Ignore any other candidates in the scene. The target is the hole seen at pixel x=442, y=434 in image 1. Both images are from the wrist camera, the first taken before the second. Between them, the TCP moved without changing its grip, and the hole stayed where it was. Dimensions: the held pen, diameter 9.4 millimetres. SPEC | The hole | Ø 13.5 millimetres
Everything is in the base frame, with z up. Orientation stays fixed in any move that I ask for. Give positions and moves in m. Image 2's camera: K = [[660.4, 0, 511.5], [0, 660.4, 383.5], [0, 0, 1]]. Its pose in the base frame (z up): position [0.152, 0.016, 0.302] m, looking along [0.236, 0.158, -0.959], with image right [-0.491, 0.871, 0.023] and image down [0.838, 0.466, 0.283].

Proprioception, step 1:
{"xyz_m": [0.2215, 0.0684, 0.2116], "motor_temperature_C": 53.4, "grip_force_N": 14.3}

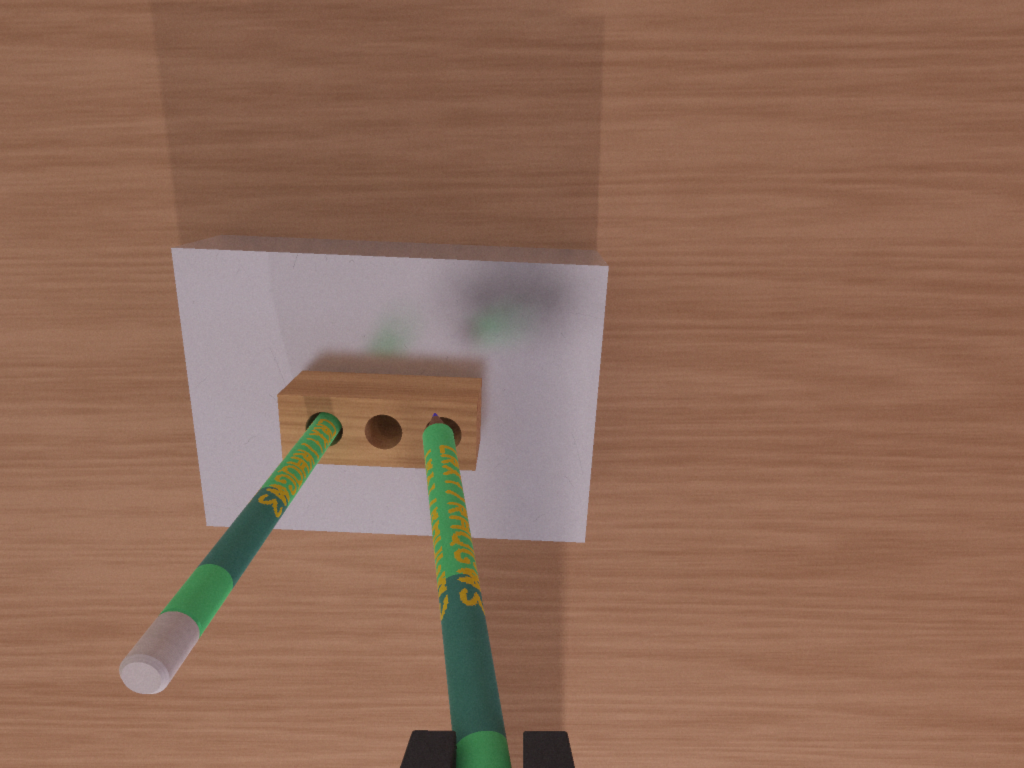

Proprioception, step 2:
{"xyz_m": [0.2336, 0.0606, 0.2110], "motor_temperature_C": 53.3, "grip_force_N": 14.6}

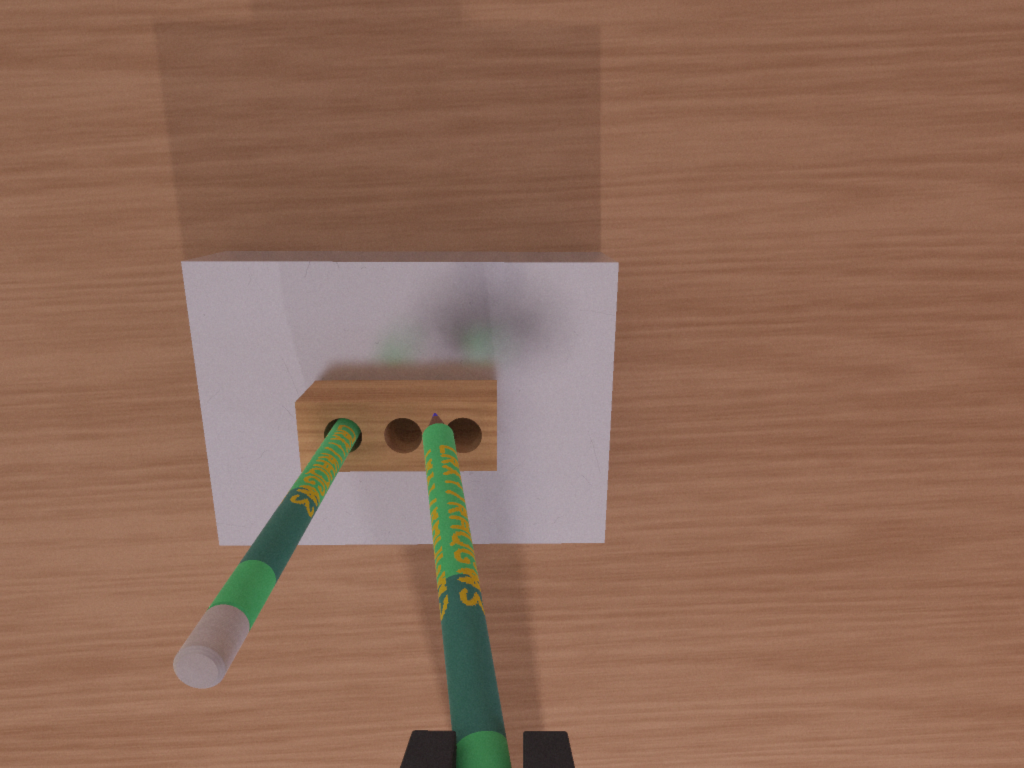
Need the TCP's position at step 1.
[0.2215, 0.0684, 0.2116]
